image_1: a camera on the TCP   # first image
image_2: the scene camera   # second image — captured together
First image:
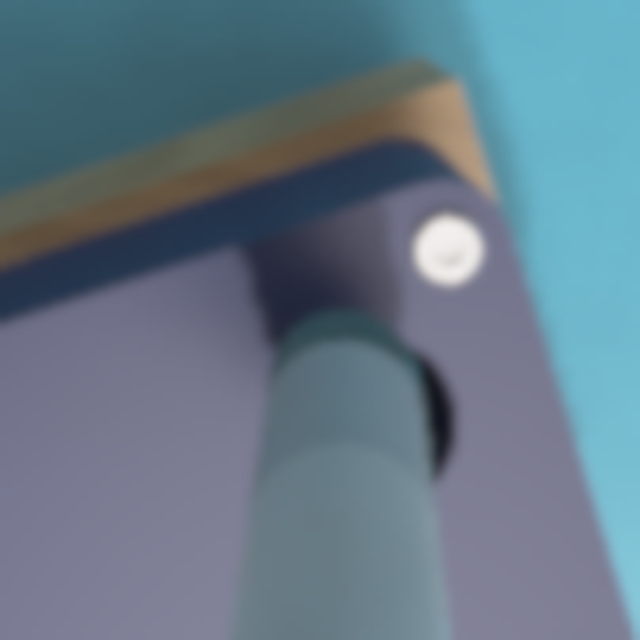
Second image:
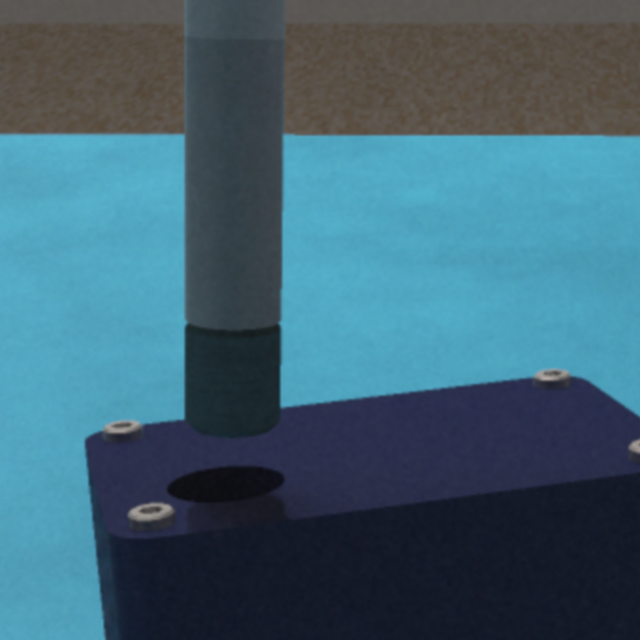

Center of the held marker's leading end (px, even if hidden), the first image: [344, 382]
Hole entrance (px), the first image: [365, 425]
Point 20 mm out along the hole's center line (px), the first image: [390, 481]
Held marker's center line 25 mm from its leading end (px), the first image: [342, 453]
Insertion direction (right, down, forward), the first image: [-0.08, -0.24, 0.97]
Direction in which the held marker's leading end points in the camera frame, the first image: [0.01, -0.24, 0.97]
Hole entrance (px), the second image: [226, 483]
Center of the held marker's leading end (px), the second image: [232, 426]
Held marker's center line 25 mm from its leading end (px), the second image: [233, 228]
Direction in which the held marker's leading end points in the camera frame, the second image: [-0.03, 0.97, 0.23]
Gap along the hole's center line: 9.1 mm
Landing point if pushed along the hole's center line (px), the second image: [238, 496]
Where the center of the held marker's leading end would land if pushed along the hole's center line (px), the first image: [334, 360]

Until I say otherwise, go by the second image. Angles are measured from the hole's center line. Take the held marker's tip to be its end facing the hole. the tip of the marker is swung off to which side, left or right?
left

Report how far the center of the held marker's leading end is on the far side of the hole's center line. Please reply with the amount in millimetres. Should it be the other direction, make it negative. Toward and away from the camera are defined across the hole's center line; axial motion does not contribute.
-5.9

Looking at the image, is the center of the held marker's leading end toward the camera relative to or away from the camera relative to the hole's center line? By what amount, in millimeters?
5.9 mm toward

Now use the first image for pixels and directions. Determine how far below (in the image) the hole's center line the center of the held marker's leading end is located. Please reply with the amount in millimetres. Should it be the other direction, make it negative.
-5.5

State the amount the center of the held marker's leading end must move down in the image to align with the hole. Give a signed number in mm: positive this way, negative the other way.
5.5
